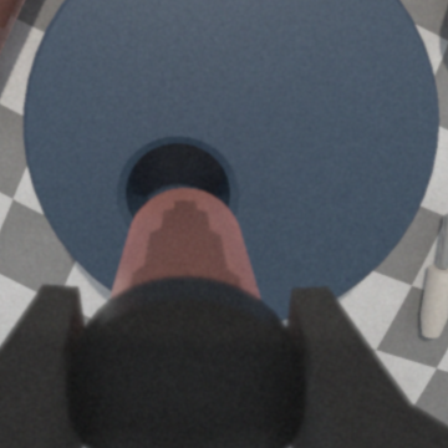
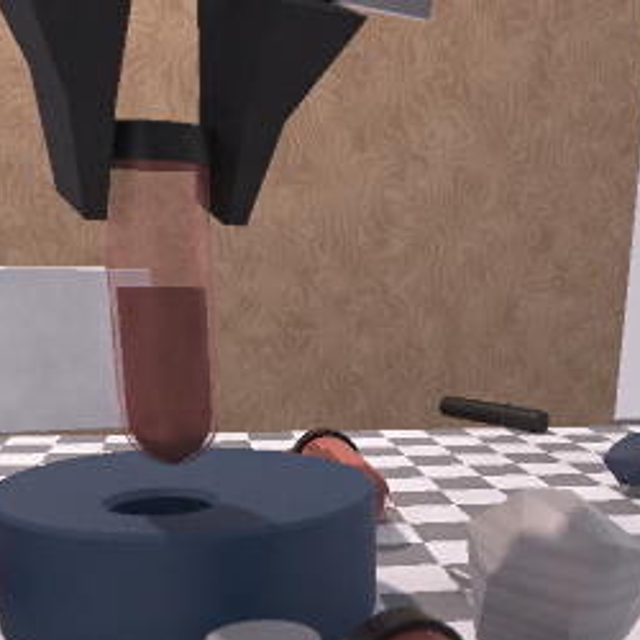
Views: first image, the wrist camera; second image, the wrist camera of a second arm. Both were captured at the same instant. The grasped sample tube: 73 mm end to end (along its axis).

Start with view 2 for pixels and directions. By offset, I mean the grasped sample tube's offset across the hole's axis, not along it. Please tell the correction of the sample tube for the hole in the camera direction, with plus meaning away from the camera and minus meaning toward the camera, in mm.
+3.9 mm

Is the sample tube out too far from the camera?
No

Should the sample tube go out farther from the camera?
Yes

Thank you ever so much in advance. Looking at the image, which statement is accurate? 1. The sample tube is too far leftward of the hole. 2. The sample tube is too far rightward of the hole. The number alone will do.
2

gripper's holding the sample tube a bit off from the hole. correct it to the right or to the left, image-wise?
to the left
